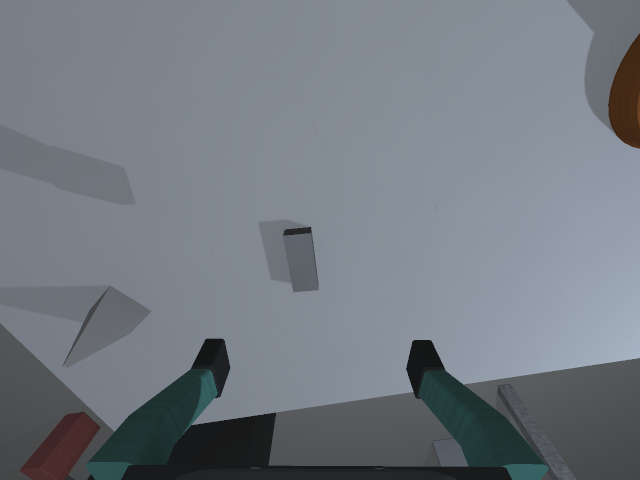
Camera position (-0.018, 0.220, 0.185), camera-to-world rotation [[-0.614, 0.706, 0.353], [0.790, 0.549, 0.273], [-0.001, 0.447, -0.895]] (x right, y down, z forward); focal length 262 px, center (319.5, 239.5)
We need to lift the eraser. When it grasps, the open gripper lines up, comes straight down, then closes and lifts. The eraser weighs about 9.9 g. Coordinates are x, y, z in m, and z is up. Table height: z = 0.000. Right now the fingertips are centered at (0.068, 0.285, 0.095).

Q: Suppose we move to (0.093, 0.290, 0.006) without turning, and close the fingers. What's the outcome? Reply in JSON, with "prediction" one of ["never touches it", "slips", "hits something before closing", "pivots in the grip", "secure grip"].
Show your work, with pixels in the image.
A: Open fingertips: (251, 283) and (358, 284)
Their height above the table: 0.006 m
Way in: clear.
The fingers overlap it by 0.006 m from their tips.
Width at the pads: 0.021 m
Once gripped, the pads press on it head-on.
Weight: about 9.9 g
Center of mass: (301, 260), 0.021 m horizontally from the middle of where it's gripped
The pads can hold that.
Answer: {"prediction": "secure grip"}
